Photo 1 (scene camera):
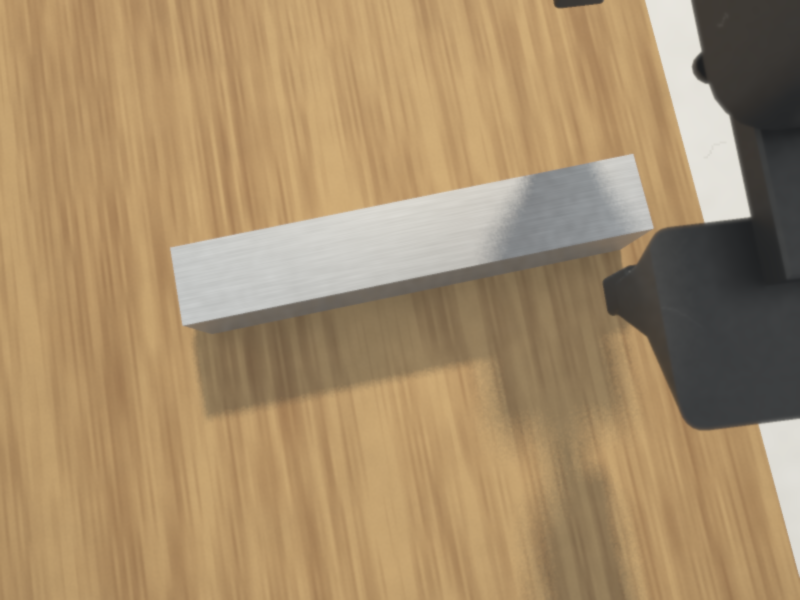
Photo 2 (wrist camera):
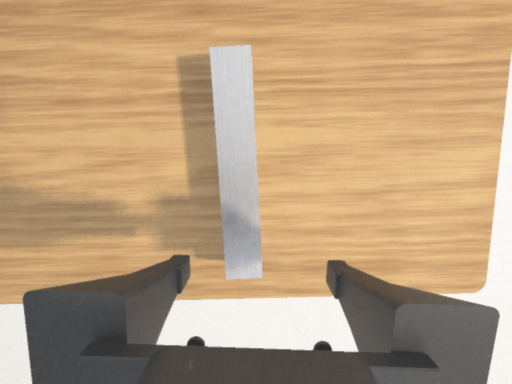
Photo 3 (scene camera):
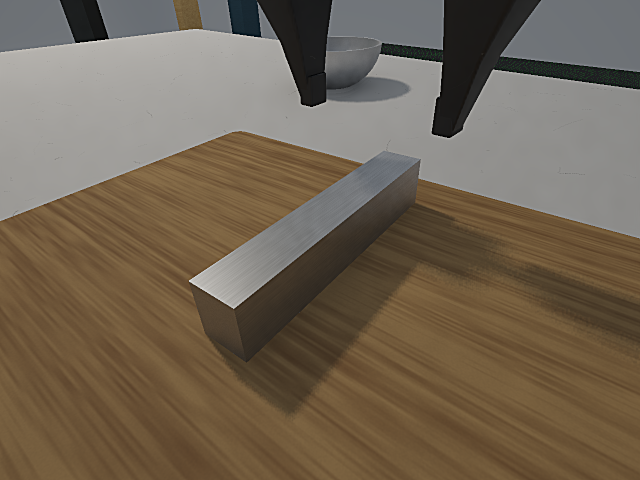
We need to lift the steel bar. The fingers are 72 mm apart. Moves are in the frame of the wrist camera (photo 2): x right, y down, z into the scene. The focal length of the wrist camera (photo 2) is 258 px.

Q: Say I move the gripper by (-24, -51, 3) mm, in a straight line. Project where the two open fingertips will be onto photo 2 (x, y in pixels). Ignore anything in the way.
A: (147, 171) and (279, 176)

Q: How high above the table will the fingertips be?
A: 42 mm

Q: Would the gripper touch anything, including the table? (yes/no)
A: no

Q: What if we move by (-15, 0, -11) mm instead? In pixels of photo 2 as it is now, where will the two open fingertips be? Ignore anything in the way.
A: (154, 273) and (302, 278)

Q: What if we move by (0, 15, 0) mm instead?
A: (190, 295) and (326, 300)

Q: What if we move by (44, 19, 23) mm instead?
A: (271, 286) and (388, 290)

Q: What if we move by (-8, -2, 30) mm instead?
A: (189, 249) and (301, 253)

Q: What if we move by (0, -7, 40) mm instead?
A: (205, 239) and (310, 242)

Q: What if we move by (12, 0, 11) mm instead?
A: (216, 260) and (341, 265)
